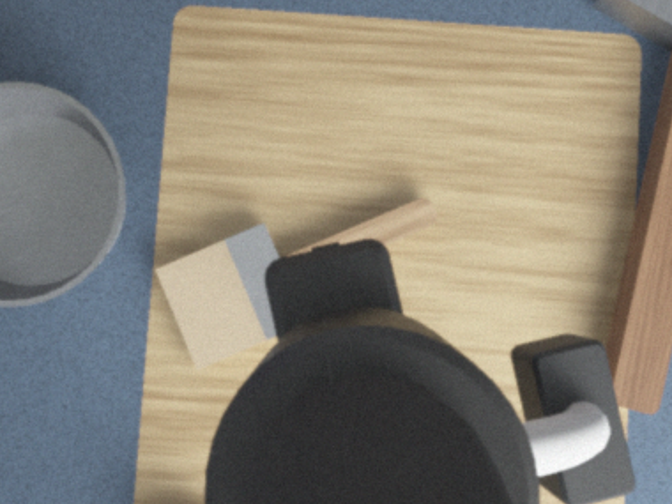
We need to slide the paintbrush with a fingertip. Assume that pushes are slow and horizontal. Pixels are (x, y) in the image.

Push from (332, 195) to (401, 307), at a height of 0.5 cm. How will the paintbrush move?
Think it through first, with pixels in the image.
In the image, it goes mostly down.
The center of mass is at (273, 277).
The push's line passes right of the center of mass.
Pushing down, right of the center of mass, turns it clockwise.
Answer: It slides, and turns clockwise by about 35° (seen from above).
